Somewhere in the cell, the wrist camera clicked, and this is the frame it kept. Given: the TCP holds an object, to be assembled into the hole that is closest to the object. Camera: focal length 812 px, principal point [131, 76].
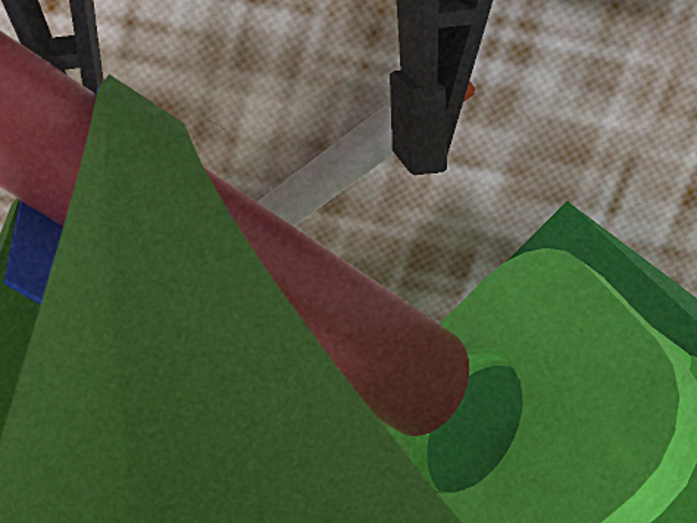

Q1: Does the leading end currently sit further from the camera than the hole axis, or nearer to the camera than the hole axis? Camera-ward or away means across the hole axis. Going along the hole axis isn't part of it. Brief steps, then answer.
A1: Leading end at [423, 380], hole at [459, 417]
Gap along the axis ≈ 6.1 mm
Pushed straight in, it lands at [450, 399]
Its miss has a component of 17.1 px further from the camera
Scale that way ≈ 4.04 px/mm
Offset = 17.1 / 4.04 = 4.2 mm
Answer: further
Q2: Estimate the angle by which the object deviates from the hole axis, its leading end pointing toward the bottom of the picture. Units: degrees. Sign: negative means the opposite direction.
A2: -2
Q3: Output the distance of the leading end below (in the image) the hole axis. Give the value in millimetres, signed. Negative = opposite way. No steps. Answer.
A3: -1.6
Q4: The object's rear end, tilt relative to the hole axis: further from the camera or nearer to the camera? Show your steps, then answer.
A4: If it were straight, the object would be seen about 56° from end-on
It's seen about 49° from end-on
Its rear end leans 56 - 49 = 7° nearer to the camera, so its leading end points further from the camera
Answer: nearer
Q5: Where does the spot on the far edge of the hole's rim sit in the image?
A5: [422, 390]
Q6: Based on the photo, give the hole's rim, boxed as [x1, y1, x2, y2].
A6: [406, 351, 518, 489]
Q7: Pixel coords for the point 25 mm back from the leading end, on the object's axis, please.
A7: [312, 309]
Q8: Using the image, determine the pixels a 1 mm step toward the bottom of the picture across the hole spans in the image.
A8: 6.1
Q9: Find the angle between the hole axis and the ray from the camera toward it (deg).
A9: 53
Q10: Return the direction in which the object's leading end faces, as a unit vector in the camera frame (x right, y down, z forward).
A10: [0.80, 0.55, 0.24]
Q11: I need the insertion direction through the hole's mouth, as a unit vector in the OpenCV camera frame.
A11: [0.81, 0.58, 0.12]
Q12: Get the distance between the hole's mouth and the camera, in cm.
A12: 15.4 cm
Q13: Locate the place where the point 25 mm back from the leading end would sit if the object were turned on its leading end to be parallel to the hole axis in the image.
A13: [307, 299]
